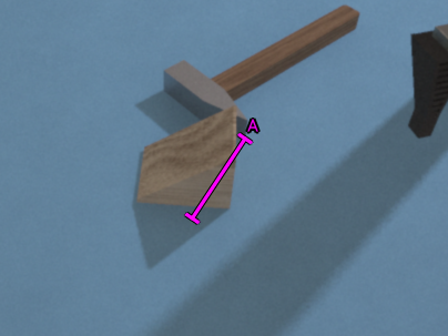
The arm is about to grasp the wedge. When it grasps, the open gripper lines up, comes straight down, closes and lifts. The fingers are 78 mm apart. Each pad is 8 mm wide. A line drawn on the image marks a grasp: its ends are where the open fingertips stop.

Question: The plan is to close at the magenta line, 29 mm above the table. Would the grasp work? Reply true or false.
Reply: false
